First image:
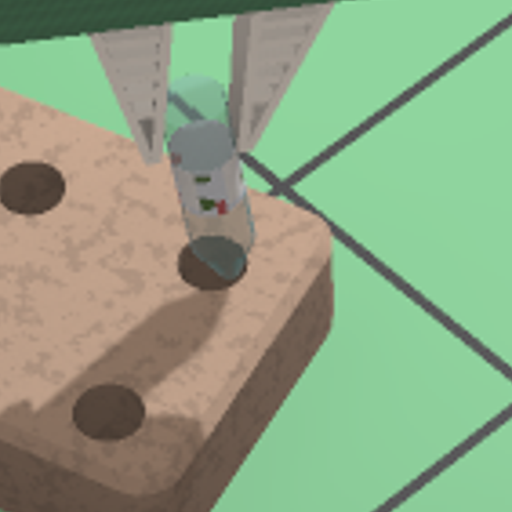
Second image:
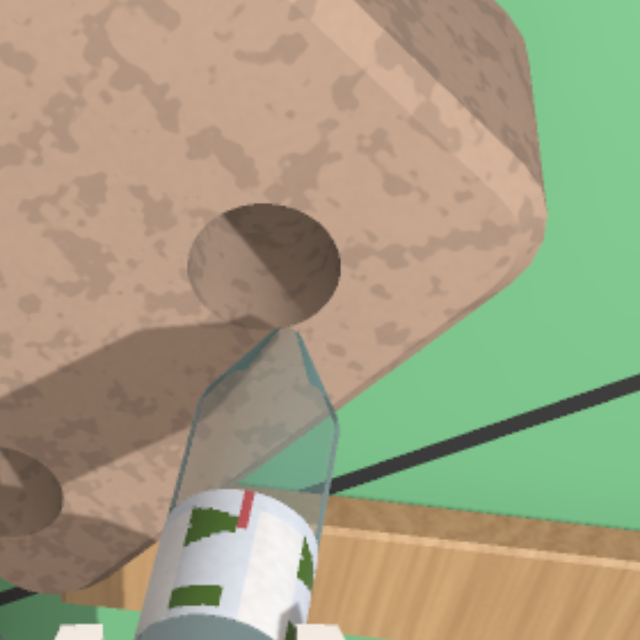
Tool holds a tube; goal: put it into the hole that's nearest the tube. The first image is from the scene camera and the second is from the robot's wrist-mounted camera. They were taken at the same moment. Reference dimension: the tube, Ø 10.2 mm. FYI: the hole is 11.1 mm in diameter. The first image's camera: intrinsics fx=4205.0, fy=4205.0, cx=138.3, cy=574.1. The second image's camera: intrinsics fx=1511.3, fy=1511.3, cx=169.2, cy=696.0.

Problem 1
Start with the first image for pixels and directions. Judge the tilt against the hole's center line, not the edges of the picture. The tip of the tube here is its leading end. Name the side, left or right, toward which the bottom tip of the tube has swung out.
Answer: right
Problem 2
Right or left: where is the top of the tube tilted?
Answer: left
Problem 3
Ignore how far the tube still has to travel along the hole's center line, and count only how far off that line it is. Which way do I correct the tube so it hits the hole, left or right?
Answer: left
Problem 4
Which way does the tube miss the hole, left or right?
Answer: right
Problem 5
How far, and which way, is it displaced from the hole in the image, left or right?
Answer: 2.7 mm right
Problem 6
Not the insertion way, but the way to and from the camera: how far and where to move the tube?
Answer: 4.1 mm farther from the camera
